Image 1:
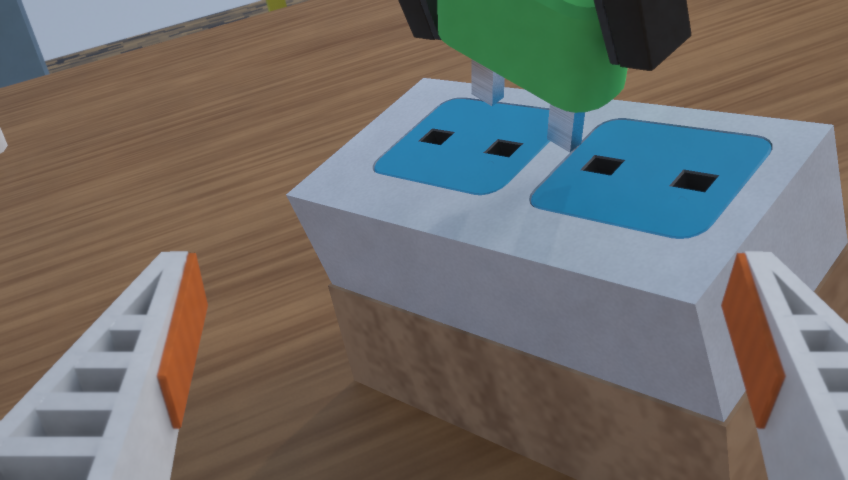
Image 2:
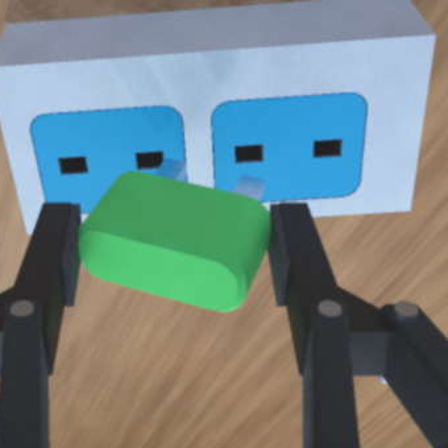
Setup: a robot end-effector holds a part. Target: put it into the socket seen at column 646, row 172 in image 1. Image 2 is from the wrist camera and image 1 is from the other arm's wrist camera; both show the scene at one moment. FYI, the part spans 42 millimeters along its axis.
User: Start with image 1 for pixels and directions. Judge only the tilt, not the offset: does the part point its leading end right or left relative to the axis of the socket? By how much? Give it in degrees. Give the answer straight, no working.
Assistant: left, 17°
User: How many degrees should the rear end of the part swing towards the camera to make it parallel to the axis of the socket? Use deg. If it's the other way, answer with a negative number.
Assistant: -14
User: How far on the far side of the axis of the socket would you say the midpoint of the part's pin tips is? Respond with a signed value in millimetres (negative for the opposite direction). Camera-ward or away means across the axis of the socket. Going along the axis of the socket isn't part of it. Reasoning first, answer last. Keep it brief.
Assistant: Image 1: leading end at [524, 119], socket at [646, 172]
Image 2: leading end at [214, 173], socket at [111, 163]
Let g be the gap along the axis, d the offset away from image 1's camera, and s the offset to the right in image 1
s ≈ -21.4 mm
In image 1 it looks 18.1 mm out along the axis: 0.83 g + 0.56 d + 0.03 s = 18.1
In image 2 it looks 28.1 mm across the axis (right is positive): 0.83 d - 0.56 s = 28.1
Solving: g = 9.5 mm, d = 19.4 mm
Final answer: 19.4
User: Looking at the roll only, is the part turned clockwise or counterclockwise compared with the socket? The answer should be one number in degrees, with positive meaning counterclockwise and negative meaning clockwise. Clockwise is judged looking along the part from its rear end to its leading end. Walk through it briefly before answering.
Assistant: Across its leading end, its midline runs from [477, 91] to [575, 149]
Matched to the socket, that would run from [474, 93] to [578, 146]
So it's rolled about 4° clockwise
Final answer: -4
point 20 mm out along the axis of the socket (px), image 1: [625, 90]
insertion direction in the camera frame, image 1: [0.33, 0.77, 0.55]
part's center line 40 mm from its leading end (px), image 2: [158, 265]
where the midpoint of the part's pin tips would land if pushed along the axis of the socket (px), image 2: [213, 155]
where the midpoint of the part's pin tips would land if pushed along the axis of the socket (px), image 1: [536, 154]
